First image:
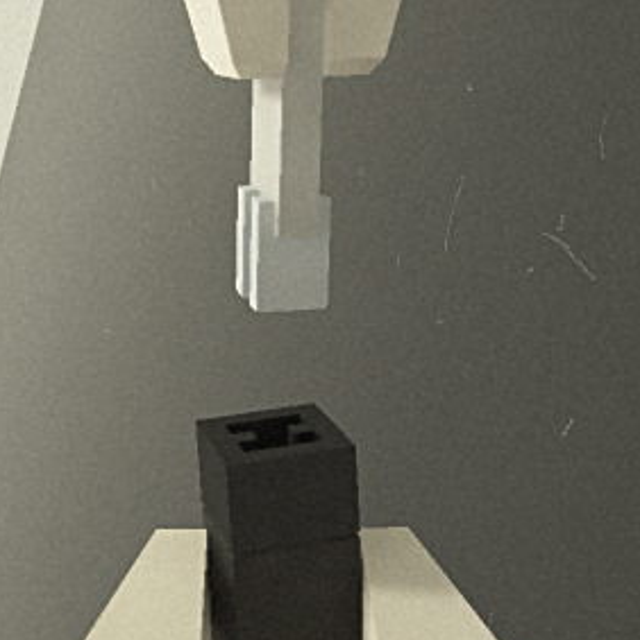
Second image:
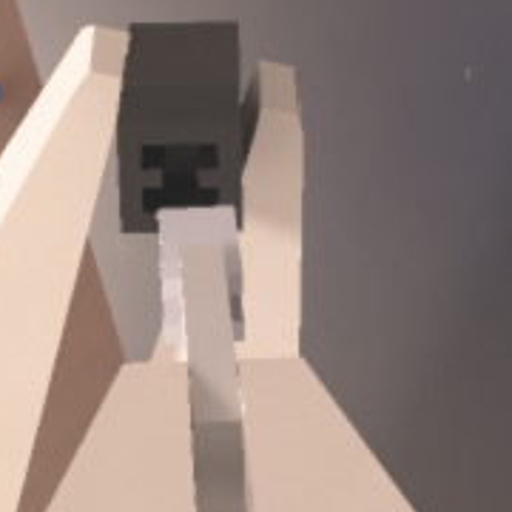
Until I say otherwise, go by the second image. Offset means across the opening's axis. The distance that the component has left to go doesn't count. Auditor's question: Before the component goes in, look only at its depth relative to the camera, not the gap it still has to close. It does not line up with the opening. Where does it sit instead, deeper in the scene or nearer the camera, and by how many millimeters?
Nearer the camera, 1.1 mm
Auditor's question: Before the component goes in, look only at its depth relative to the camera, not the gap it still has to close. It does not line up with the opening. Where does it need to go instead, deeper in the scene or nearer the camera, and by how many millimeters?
Deeper in the scene, 1.1 mm
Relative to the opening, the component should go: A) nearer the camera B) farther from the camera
B
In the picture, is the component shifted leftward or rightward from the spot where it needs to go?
It's shifted rightward.
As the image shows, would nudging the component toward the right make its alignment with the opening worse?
Yes
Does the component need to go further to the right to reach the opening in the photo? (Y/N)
N
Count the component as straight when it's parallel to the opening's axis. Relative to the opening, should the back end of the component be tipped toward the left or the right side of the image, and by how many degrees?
Toward the left side, 4 degrees
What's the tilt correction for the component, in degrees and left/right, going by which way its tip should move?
4° right
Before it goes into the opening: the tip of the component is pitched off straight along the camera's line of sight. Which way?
Toward the lens
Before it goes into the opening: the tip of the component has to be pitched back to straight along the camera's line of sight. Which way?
Away from the lens
